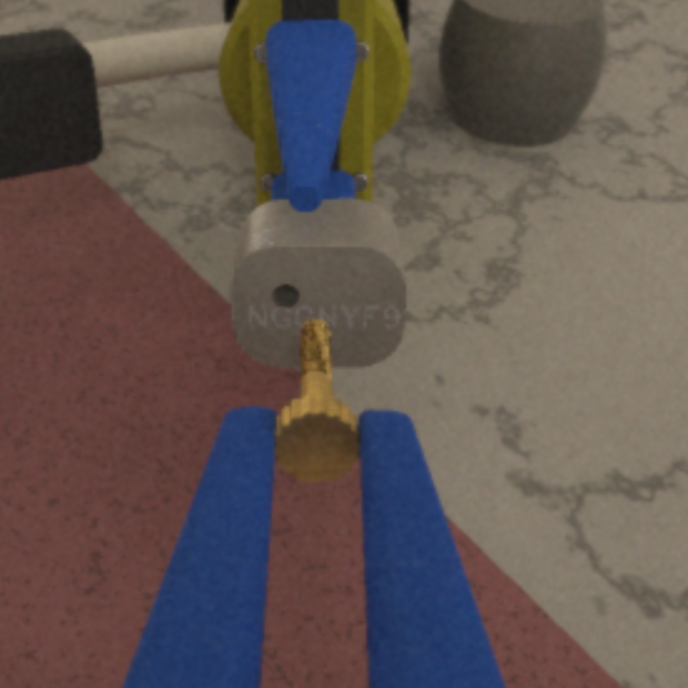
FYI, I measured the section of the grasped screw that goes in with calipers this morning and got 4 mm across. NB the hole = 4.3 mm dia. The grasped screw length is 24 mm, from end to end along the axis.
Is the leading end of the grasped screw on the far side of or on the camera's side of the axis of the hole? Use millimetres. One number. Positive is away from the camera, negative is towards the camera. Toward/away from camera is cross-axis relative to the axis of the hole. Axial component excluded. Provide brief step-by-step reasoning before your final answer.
Leading end at x=314, y=330, hole at x=286, y=296
Gap along the axis ≈ 16.6 mm
Pushed straight in, it lands at x=316, y=268
Its miss has a component of 29.7 px towards the camera
Scale that way ≈ 5.62 px/mm
Offset = 29.7 / 5.62 = 5.3 mm
Answer: -5.3
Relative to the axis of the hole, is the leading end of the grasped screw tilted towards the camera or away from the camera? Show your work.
If it were straight, the grasped screw would be seen about 34° from end-on
It's seen about 32° from end-on
Its back end leans 34 - 32 = 2° towards the camera, so its leading end points away from the camera
Answer: Away
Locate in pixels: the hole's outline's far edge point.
x=285, y=308
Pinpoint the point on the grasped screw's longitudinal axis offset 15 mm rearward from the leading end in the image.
x=316, y=399
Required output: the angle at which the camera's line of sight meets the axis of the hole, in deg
32
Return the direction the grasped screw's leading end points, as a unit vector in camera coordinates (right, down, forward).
[0.02, -0.36, 0.93]
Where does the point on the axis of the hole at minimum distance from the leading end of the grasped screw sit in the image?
x=280, y=361
